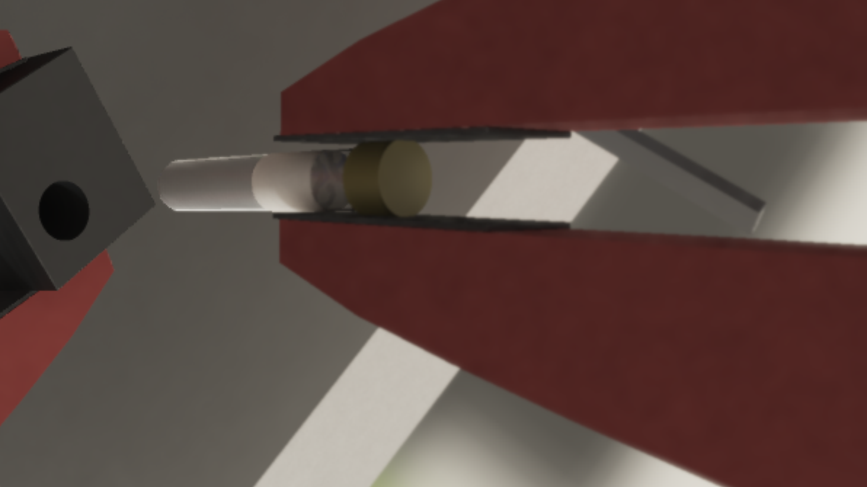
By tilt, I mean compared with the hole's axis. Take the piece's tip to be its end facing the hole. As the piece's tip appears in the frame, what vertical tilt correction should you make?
Tip tilted down

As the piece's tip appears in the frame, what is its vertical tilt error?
Tip tilted up

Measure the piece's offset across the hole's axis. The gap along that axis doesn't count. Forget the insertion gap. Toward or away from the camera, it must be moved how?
Toward the camera

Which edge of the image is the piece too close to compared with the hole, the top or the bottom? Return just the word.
top

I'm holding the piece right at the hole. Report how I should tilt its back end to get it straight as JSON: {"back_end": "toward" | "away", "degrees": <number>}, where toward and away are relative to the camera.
{"back_end": "away", "degrees": 9}
